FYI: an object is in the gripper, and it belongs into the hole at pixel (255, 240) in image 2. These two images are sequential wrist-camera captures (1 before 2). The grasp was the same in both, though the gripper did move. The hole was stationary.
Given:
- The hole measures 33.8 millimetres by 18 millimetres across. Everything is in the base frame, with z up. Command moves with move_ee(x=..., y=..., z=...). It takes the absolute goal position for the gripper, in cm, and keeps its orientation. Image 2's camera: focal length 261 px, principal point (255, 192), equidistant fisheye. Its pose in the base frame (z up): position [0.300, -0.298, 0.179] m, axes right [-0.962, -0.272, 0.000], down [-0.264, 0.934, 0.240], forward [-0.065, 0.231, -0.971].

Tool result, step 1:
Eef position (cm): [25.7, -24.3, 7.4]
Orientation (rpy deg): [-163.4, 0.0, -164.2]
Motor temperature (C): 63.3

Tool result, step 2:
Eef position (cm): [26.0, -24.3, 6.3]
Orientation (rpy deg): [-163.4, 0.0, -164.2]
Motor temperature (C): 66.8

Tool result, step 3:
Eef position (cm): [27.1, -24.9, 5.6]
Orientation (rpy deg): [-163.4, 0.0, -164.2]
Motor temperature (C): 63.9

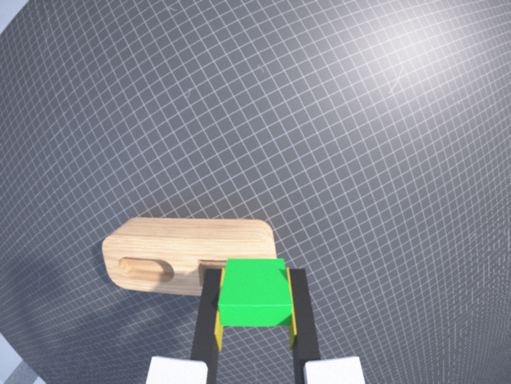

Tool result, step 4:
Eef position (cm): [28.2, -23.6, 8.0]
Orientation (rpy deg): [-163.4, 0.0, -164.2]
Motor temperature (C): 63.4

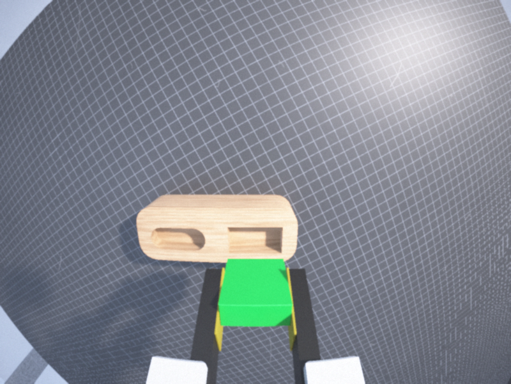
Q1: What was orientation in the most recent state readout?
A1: [-163.4, 0.0, -164.2]

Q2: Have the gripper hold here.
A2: move_ee(x=28.2, y=-23.6, z=8.0)

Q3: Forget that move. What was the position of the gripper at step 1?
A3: [25.7, -24.3, 7.4]

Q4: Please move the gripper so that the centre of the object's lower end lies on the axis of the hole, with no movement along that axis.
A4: move_ee(x=28.2, y=-23.3, z=8.0)
